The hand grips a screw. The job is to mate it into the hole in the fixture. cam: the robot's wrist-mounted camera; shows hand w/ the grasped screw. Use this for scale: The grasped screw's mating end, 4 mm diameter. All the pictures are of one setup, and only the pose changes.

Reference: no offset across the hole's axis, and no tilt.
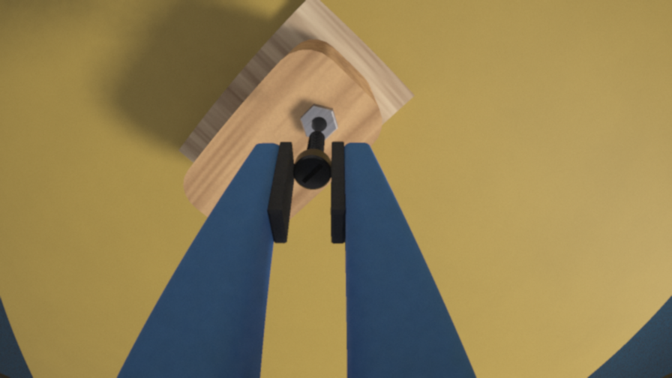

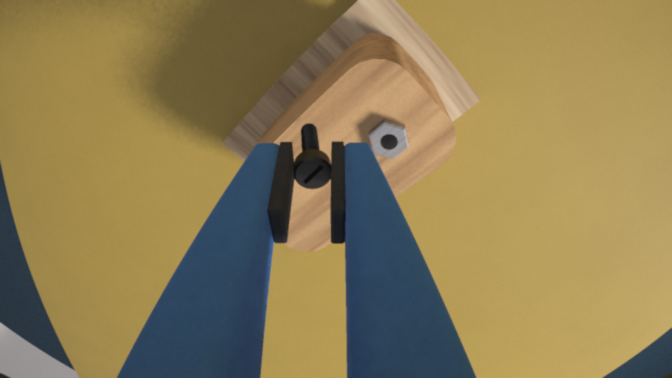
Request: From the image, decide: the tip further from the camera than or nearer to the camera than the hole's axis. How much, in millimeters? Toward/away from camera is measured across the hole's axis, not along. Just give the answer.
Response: nearer, 0.9 mm
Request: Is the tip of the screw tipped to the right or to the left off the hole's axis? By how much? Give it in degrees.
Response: left, 11 deg
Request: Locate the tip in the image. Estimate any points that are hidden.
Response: (308, 130)
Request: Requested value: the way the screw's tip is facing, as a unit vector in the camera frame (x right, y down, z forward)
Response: [-0.11, -0.58, 0.81]
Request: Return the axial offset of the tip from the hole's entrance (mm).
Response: 1.0 mm

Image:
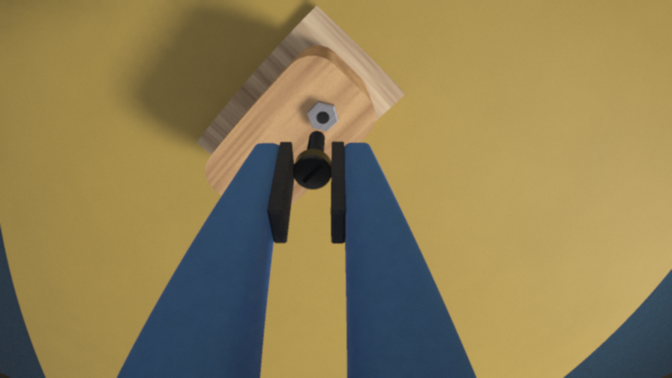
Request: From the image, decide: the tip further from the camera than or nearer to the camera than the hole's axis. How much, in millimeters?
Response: nearer, 4.0 mm
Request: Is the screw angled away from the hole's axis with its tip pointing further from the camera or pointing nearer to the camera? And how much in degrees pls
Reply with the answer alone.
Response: 0 deg
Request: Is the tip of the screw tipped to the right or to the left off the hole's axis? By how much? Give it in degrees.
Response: 0 deg
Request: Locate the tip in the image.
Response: (317, 137)
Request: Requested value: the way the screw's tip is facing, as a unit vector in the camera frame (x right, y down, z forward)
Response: [0.00, -0.48, 0.88]
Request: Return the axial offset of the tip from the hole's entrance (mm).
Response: 30.0 mm
